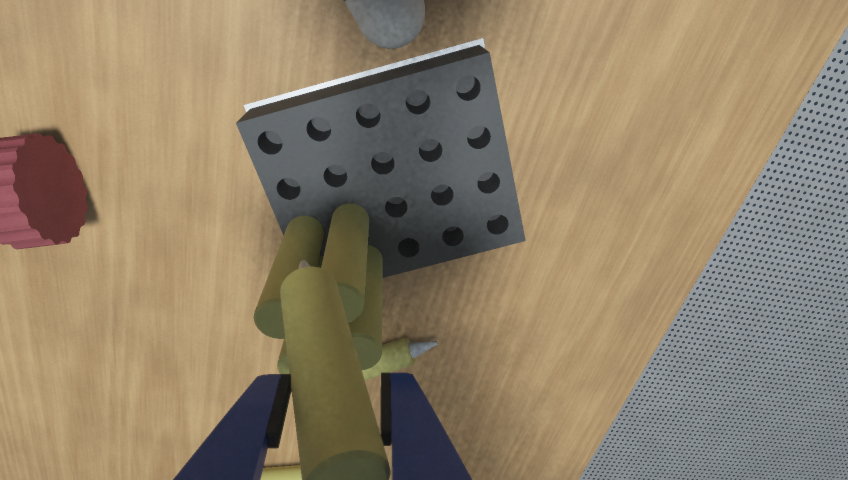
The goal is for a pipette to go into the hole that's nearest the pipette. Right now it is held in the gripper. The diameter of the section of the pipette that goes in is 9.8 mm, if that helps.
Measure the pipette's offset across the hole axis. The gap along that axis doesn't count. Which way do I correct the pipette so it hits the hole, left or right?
right

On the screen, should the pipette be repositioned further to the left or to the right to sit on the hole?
It should be repositioned further to the right.

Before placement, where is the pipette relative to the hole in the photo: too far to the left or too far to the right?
It's too far to the left.

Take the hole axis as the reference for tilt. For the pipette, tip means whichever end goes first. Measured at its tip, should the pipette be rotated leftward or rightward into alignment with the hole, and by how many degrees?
Rightward, 13.0°

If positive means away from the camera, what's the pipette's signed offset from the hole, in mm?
+7 mm
